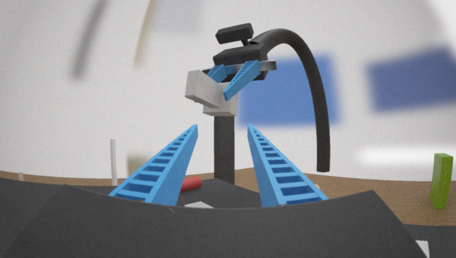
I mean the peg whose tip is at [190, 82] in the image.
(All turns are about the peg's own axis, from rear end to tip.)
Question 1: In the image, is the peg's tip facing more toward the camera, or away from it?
toward
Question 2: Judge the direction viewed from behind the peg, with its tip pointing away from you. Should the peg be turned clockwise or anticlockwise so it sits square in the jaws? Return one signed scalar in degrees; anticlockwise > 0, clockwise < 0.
0
